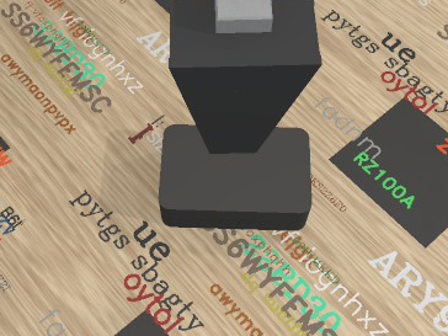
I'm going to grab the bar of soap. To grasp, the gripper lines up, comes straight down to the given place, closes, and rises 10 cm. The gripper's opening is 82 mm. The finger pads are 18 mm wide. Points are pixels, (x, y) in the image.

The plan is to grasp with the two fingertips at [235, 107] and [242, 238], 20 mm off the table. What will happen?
It's held firmly, and lifts cleanly.
